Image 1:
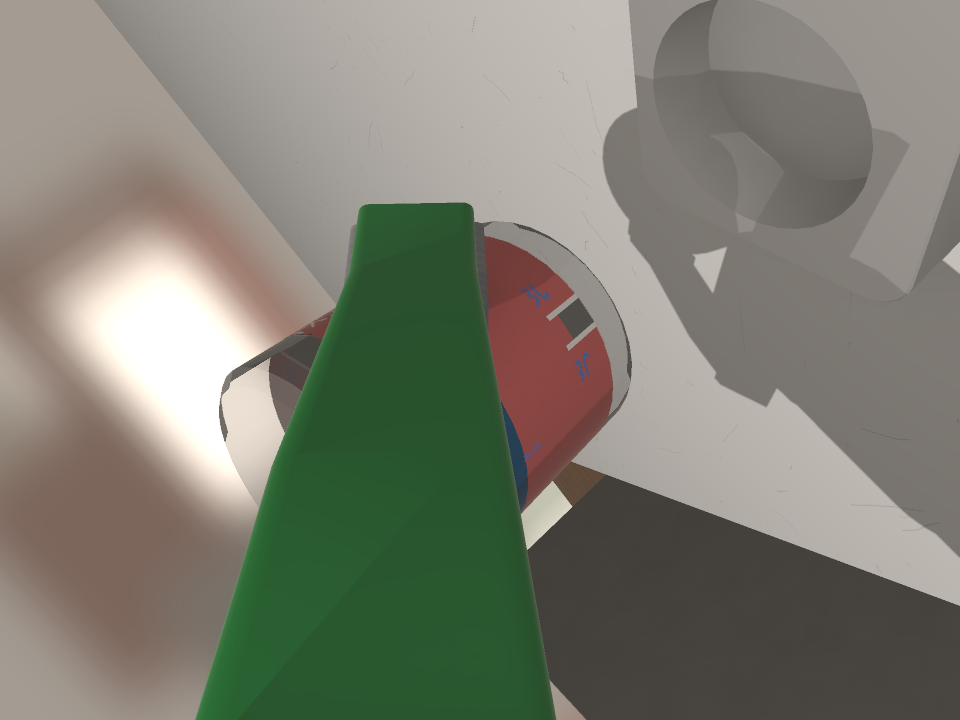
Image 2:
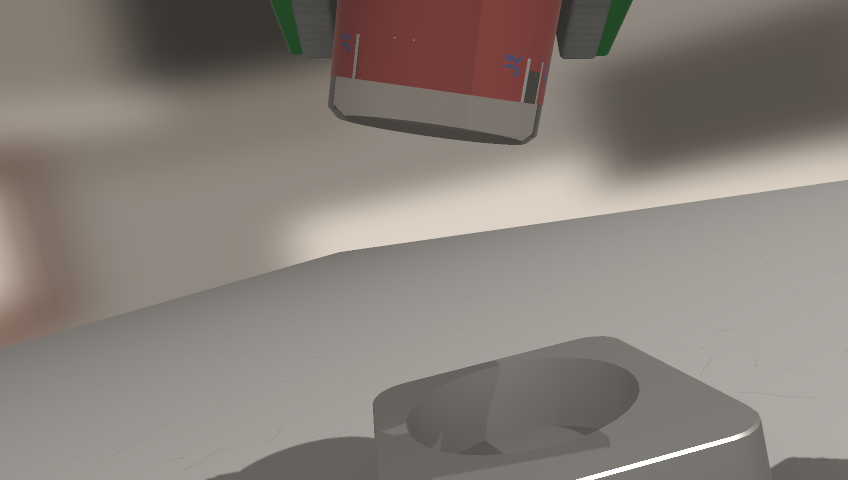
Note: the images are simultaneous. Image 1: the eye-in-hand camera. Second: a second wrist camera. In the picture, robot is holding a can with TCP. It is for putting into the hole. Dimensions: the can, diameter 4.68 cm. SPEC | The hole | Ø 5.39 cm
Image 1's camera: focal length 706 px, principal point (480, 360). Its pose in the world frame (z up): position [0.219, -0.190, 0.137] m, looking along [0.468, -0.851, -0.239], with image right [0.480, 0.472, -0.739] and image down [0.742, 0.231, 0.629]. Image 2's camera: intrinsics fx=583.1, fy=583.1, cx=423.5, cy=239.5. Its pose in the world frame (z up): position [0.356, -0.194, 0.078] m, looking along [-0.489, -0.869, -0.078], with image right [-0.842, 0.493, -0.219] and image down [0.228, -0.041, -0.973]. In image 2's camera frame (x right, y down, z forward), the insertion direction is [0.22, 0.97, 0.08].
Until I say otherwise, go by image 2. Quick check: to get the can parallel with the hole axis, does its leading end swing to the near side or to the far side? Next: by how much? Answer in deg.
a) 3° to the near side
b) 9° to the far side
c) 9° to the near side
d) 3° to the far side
c
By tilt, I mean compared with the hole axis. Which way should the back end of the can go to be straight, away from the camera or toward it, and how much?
Away from the camera, 9 degrees.
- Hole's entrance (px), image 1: (750, 123)
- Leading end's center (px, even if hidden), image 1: (532, 328)
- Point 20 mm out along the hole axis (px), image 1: (687, 177)
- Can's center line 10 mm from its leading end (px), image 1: (501, 352)
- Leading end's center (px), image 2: (431, 129)
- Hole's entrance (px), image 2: (518, 398)
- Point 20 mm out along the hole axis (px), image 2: (500, 315)
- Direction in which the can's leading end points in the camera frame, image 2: [-0.14, 0.96, 0.25]
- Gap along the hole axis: 65.1 mm
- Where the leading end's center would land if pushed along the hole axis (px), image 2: (491, 403)
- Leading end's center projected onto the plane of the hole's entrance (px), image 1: (744, 146)
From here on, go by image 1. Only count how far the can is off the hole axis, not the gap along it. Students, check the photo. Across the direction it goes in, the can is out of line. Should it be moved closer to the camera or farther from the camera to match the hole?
Closer
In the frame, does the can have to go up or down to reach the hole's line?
It has to go up in the frame.
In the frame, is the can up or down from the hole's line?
It's down from the line in the frame.
